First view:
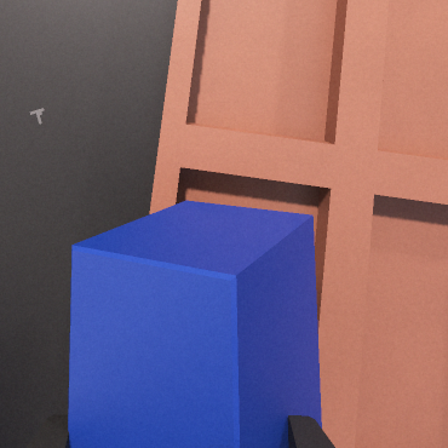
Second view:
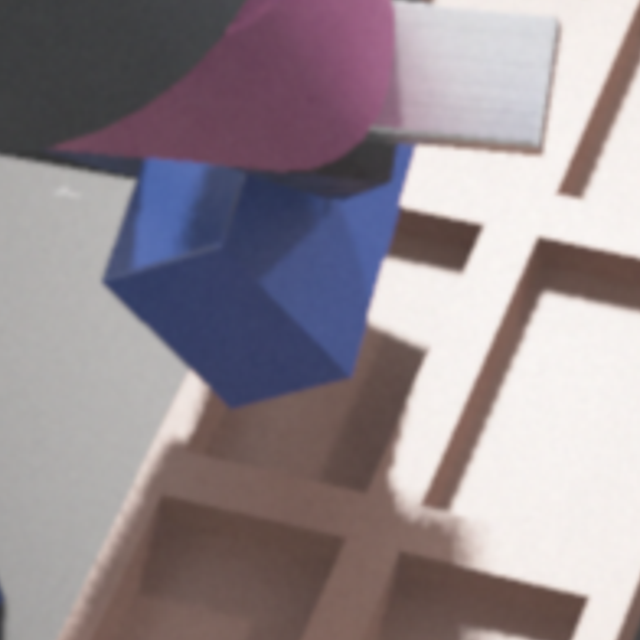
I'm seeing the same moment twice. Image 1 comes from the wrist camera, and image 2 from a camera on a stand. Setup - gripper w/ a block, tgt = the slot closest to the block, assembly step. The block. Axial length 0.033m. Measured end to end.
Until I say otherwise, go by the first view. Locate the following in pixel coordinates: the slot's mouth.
[239, 324]

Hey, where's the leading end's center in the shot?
[250, 358]

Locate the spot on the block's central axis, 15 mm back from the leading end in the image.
[212, 404]

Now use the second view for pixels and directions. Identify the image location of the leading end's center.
[328, 272]

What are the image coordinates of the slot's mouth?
[338, 334]

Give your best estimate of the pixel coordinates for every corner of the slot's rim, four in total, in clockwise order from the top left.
[311, 186], [486, 223], [366, 493], [183, 450]

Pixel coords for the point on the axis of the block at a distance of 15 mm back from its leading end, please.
[271, 213]

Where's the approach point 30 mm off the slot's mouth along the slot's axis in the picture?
[313, 213]

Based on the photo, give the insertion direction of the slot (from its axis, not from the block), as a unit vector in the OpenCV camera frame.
[0.06, 0.59, 0.80]

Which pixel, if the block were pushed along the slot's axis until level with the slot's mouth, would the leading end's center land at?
[340, 330]

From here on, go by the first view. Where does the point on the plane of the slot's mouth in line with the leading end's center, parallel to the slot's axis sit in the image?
[240, 320]

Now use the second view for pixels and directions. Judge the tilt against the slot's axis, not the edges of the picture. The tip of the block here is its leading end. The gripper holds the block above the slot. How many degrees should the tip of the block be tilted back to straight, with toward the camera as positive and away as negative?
-12°

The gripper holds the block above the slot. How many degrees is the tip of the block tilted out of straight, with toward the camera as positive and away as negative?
+12°

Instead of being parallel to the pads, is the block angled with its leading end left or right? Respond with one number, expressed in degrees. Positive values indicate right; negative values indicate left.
29

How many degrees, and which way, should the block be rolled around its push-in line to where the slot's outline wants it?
8° clockwise.

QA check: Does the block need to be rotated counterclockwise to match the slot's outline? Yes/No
No

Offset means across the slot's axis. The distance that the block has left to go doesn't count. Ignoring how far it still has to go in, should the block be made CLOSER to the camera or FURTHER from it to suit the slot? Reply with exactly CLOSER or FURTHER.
CLOSER

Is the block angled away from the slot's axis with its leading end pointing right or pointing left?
Right

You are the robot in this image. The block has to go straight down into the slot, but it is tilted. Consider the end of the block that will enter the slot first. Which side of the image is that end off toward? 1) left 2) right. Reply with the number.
2
